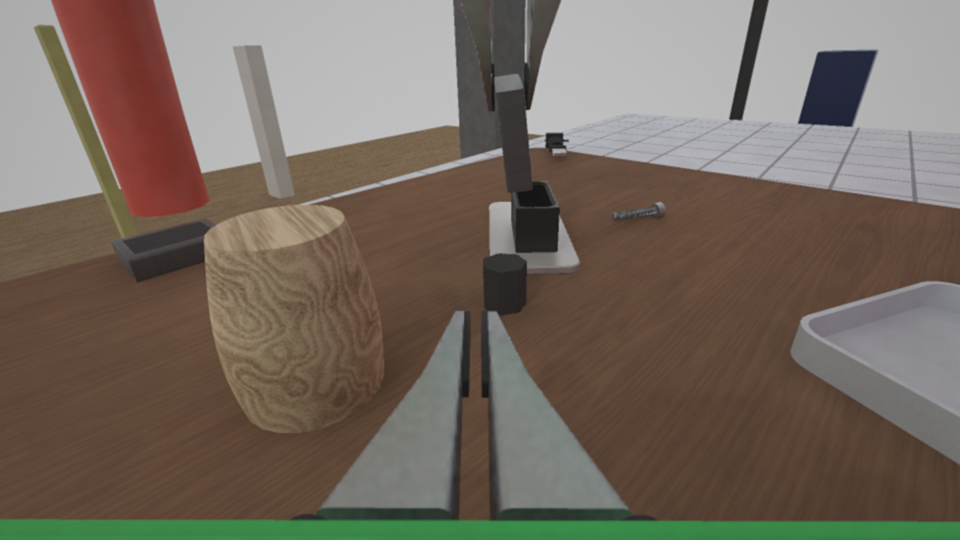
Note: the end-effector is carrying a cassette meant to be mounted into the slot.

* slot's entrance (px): (533, 193)
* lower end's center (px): (517, 177)
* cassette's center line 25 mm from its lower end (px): (513, 136)
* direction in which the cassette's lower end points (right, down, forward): [0.14, 0.84, 0.53]
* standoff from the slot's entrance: 11.5 mm
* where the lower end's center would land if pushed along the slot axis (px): (517, 195)
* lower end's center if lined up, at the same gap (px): (533, 175)
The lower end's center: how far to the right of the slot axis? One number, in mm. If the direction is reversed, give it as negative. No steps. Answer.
-9.9
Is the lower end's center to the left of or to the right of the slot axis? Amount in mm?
9.9 mm left
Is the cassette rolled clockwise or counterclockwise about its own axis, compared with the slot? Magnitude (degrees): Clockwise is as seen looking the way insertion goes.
0 degrees
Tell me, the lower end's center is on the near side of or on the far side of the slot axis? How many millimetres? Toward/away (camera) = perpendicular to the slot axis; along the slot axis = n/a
4.2 mm to the near side
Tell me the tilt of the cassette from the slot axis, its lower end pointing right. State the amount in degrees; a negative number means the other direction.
+6
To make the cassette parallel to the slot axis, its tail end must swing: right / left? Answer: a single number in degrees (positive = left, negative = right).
-6
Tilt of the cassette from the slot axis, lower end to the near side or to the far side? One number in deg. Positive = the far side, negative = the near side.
+7
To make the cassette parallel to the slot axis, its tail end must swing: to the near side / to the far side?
far side
